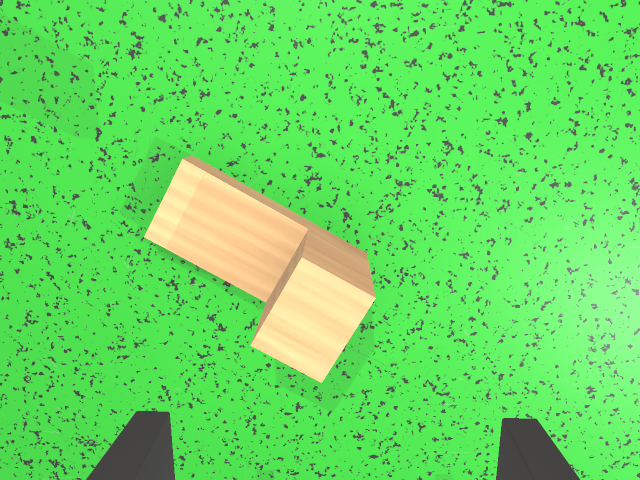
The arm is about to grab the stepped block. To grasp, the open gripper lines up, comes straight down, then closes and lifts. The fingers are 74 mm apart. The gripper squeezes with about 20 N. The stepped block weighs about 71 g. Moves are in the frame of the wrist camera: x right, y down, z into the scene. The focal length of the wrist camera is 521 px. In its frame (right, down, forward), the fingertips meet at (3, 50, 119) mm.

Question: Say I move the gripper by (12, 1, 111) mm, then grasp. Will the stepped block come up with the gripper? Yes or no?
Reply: No
